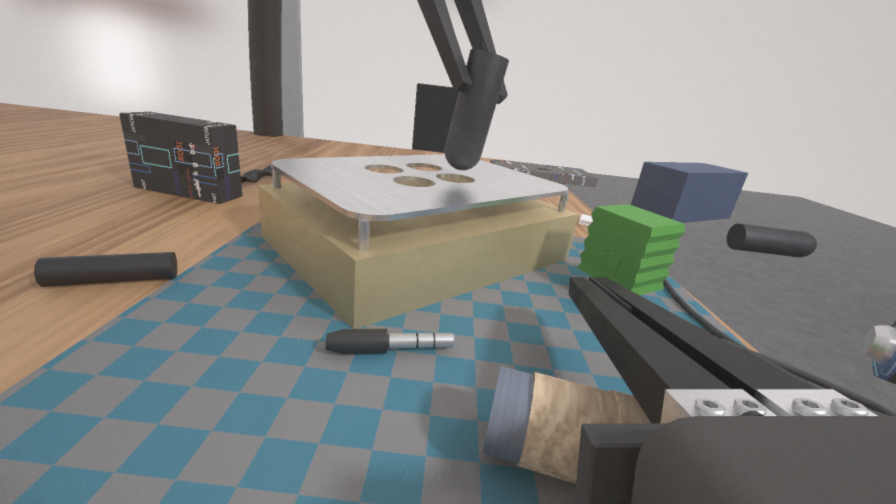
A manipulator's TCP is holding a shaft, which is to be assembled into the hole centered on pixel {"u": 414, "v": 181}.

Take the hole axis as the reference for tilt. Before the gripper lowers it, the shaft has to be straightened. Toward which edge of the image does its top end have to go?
Left
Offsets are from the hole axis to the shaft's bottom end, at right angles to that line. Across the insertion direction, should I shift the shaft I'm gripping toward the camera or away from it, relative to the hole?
I should shift it toward the camera.
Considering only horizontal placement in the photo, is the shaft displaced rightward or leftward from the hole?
It's displaced rightward.
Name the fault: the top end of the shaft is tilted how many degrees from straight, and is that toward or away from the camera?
3 degrees away from the camera
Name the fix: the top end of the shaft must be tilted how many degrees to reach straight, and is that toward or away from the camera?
3 degrees toward the camera
